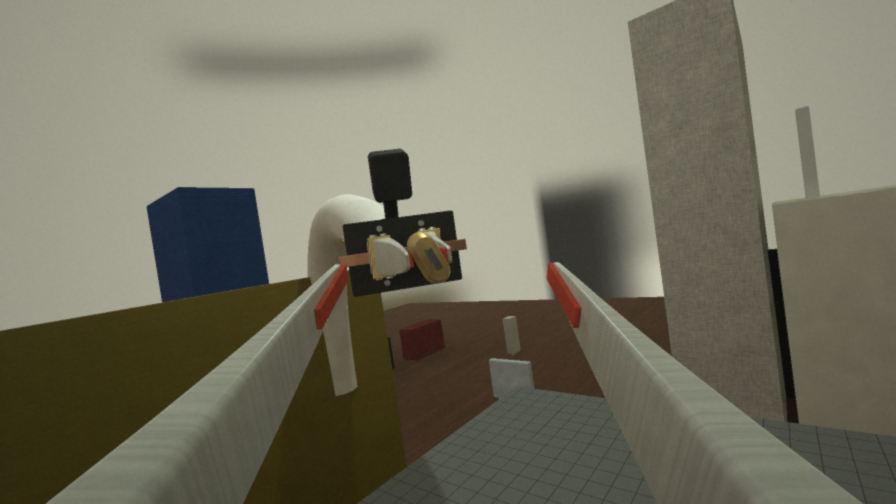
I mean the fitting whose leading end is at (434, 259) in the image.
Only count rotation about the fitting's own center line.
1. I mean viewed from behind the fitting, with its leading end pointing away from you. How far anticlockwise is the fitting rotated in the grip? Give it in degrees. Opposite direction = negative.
-23

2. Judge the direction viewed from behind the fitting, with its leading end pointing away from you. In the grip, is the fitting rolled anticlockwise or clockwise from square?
Clockwise

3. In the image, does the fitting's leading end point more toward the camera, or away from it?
Toward
